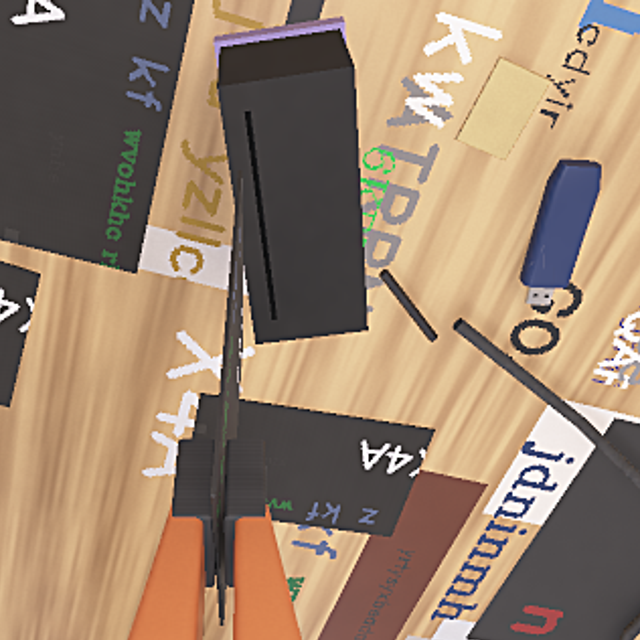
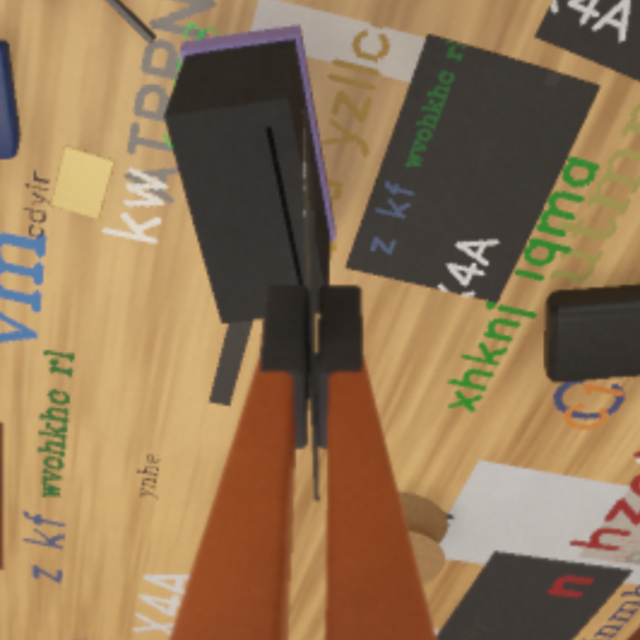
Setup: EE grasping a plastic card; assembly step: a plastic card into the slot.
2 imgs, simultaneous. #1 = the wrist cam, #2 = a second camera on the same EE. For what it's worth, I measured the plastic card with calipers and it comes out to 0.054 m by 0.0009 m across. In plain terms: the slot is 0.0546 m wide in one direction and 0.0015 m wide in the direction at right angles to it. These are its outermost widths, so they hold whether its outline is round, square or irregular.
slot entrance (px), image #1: (262, 223)
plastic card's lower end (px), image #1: (241, 262)
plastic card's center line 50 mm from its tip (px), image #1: (229, 422)
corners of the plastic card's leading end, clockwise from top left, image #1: (238, 174), (242, 175), (243, 333), (240, 333)
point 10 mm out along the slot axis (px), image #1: (263, 240)
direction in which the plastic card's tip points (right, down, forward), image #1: [0.05, -0.84, 0.54]
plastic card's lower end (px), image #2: (305, 214)
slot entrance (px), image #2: (287, 217)
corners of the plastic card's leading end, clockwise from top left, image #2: (302, 113), (306, 113), (309, 309), (305, 309)
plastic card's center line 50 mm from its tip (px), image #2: (310, 287)
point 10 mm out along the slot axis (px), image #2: (285, 240)
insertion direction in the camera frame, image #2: [0.01, -0.66, 0.75]
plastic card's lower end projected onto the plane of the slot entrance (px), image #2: (307, 196)
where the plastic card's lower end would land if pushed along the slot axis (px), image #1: (241, 248)

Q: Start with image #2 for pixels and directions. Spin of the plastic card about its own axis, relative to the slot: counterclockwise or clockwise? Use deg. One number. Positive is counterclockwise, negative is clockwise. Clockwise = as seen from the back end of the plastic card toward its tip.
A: -8.0

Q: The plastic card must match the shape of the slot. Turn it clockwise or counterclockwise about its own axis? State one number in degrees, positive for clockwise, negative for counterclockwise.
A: -8.0

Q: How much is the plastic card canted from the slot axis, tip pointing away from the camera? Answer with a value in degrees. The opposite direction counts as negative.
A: 17.4

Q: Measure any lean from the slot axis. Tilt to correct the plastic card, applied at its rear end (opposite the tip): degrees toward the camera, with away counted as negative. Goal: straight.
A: -17.4°

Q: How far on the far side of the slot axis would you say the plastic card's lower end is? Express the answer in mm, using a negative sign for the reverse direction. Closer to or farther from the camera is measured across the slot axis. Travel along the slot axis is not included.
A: -7.0

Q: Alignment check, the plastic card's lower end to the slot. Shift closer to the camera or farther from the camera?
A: farther

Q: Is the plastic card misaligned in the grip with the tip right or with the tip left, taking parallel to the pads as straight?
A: left

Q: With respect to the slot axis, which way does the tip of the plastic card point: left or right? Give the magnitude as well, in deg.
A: left, 1.6°

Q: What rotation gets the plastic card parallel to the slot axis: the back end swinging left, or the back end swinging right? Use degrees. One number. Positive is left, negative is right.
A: 1.6

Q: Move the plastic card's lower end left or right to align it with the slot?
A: left

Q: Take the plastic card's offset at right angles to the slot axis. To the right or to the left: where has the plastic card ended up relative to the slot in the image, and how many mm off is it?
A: To the right, 4.7 mm
